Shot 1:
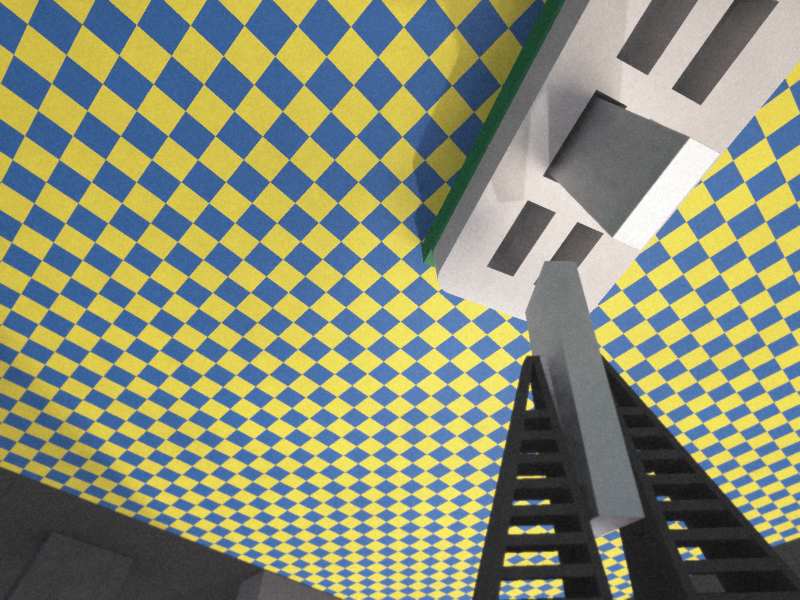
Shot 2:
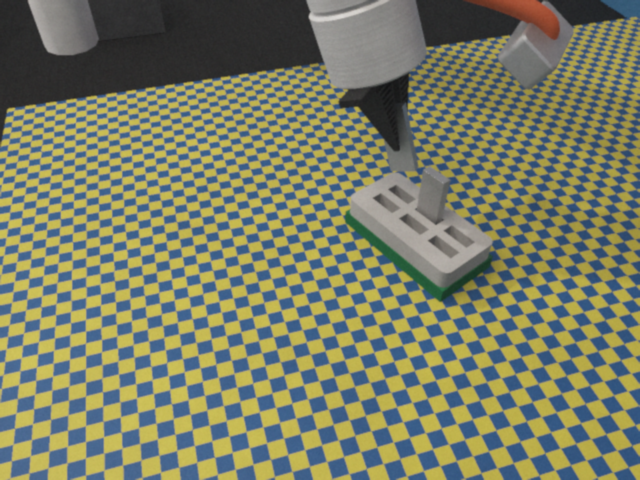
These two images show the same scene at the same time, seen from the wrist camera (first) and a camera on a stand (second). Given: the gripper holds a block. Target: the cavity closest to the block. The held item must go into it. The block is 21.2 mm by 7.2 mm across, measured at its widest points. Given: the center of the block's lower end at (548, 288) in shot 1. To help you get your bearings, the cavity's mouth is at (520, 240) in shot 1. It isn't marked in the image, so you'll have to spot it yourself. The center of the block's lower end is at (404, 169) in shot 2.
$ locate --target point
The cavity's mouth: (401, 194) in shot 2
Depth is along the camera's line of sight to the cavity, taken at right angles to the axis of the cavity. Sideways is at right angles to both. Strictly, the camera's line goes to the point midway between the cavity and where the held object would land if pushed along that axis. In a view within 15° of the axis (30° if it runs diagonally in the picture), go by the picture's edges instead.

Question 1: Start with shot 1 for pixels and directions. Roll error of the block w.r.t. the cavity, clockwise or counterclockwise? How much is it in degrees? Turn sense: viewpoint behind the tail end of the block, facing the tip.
counterclockwise, 24 deg

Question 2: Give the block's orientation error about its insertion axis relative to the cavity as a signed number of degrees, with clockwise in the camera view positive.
-24°

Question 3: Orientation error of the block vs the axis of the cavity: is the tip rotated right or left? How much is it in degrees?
right, 14 deg

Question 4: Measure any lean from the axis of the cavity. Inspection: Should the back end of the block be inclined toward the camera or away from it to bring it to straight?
The back end should be inclined 15° toward the camera.

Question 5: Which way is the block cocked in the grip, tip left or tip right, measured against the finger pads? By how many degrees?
right, 4 deg

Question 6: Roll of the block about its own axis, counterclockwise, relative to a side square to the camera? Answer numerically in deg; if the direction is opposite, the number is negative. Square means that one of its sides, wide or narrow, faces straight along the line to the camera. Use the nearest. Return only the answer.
-21
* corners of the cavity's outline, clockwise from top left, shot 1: (527, 200), (556, 212), (513, 276), (486, 266)
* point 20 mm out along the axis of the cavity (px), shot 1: (538, 274)
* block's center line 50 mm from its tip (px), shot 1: (592, 500)
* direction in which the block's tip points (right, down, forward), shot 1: [0.04, -0.81, 0.59]
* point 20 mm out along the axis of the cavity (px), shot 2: (404, 175)
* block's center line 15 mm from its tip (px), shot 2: (401, 152)
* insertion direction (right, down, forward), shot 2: [0.00, 0.70, 0.71]
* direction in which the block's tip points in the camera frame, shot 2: [0.27, 0.81, 0.52]
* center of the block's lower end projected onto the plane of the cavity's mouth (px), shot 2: (401, 194)
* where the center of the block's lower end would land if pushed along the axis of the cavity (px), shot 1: (521, 241)

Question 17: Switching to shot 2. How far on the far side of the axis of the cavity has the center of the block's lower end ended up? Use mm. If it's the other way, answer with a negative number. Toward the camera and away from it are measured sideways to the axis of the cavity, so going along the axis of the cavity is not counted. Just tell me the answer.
-0.3
